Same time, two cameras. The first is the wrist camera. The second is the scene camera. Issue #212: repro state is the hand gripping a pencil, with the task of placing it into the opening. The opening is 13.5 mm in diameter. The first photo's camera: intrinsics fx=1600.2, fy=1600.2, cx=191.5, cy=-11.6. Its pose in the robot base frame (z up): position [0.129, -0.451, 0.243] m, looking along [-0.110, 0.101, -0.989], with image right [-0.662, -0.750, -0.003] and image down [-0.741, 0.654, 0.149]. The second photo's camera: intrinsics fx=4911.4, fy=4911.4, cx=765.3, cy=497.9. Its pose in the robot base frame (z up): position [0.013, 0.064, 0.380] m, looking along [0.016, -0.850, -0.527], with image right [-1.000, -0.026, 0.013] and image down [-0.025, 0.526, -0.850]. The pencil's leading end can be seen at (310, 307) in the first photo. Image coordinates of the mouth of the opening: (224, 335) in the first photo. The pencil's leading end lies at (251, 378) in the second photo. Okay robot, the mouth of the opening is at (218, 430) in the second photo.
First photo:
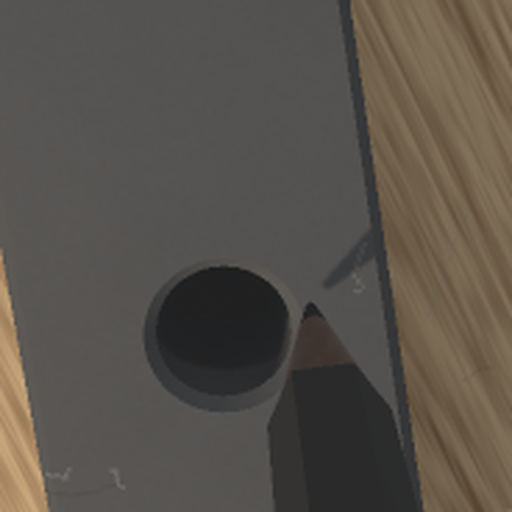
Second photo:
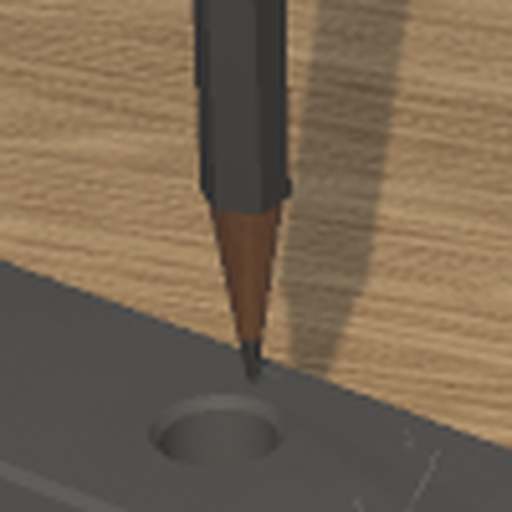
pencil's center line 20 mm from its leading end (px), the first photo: (325, 394)
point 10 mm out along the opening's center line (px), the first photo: (225, 375)
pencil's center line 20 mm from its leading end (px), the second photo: (246, 228)
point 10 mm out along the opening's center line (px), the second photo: (214, 354)
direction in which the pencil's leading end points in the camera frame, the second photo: [-0.03, 0.84, 0.55]
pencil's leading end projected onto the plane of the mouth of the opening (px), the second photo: (252, 392)
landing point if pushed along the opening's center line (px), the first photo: (309, 301)

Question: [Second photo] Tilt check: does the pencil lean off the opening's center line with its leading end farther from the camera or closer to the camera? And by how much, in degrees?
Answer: 1 degree farther

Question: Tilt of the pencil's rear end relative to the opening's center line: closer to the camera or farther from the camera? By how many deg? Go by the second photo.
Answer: 1 degree closer

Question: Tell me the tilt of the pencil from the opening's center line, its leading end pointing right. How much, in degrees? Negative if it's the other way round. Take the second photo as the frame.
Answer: -1

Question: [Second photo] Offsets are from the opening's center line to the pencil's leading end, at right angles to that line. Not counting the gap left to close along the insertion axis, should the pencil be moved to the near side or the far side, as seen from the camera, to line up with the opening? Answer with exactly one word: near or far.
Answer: near
